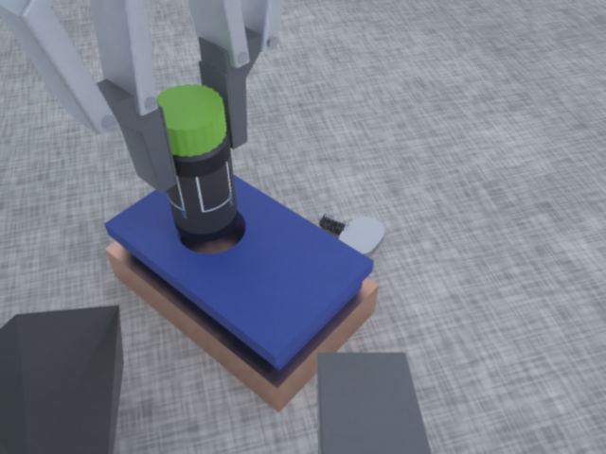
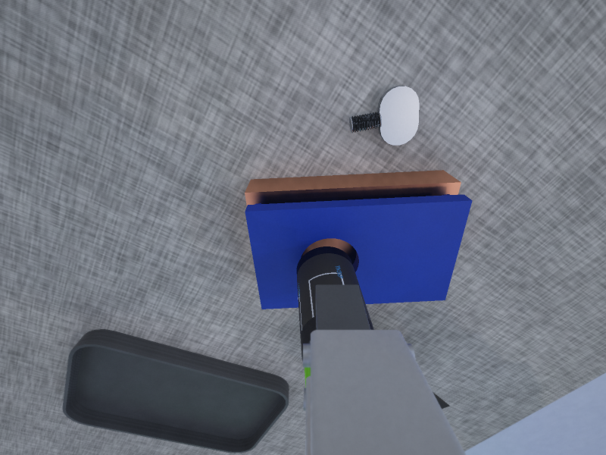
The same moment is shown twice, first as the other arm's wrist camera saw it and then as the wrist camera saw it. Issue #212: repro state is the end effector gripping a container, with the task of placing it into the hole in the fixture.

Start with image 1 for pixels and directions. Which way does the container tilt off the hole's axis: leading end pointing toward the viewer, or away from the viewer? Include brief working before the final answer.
Leading end at x=206, y=220
50 mm back along its center line: x=191, y=132
If it were straight, that would be at x=191, y=127
The difference has a component of 5.1 px toward the viewer
At about 1.63 px/mm, that's 5.1 / 1.63 = 3.1 mm
Its tail end leans asin(3.1 / 50) = 4° that way, so its leading end points away from the viewer
So: Away
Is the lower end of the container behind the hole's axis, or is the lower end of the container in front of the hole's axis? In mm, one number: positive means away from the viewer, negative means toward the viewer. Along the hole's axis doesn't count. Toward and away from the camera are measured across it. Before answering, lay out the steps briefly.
Image 1: leading end at x=206, y=220, hole at x=211, y=228
Image 2: leading end at x=324, y=266, hole at x=329, y=263
Let g be the gap along the axis, d the offset away from image 1's camera, and s the offset to the right in image 1
s ≈ -1.6 mm
In image 1 it looks 3.6 mm out along the axis: 0.7 g + 0.72 d = 3.6
In image 2 it looks 1.1 mm out along the axis: 0.6 g - 0.55 d - 0.59 s = 1.1
Solving: g = 2.6 mm, d = 2.5 mm
So: 2.5
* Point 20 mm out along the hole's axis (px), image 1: x=206, y=194
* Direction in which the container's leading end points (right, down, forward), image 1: [-0.01, 0.64, 0.77]
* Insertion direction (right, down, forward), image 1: [0.00, 0.69, 0.73]
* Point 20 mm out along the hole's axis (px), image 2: x=333, y=290
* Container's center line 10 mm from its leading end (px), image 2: x=326, y=280
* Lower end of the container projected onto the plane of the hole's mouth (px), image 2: x=323, y=263
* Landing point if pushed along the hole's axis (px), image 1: x=207, y=224
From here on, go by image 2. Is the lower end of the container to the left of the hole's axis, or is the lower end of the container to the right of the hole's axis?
Left
